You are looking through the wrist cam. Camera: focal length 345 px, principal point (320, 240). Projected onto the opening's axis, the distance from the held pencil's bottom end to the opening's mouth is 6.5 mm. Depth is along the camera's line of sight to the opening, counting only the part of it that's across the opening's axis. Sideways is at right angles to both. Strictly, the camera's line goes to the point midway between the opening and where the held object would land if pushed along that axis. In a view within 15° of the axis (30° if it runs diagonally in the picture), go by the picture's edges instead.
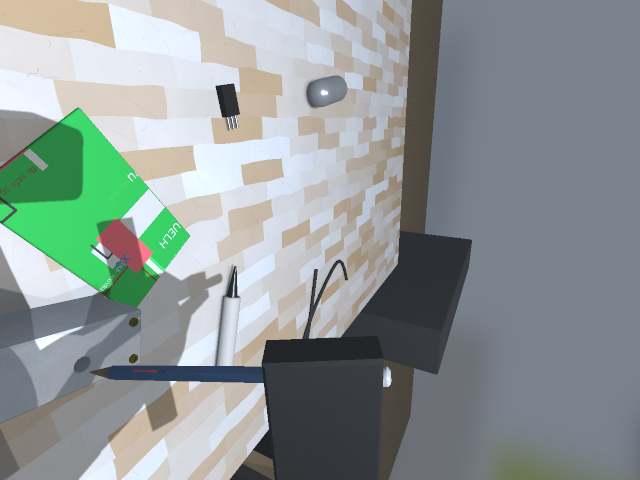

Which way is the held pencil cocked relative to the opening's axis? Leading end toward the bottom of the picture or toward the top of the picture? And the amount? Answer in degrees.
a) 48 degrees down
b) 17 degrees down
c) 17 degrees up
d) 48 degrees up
b
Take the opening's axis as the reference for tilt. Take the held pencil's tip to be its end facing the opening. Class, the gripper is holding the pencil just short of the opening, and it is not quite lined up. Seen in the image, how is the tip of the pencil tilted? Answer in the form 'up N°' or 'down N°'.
down 17°
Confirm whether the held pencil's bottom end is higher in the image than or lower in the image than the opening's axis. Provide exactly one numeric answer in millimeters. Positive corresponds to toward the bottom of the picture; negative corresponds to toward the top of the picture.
+1.4
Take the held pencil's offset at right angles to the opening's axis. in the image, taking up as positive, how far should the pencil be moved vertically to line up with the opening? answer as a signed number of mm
+1.4 mm
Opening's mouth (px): (83, 365)
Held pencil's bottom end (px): (90, 372)
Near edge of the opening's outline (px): (77, 361)
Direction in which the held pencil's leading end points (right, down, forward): [-0.96, 0.09, 0.28]
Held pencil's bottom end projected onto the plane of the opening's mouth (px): (82, 368)
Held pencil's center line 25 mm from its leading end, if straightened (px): (122, 388)
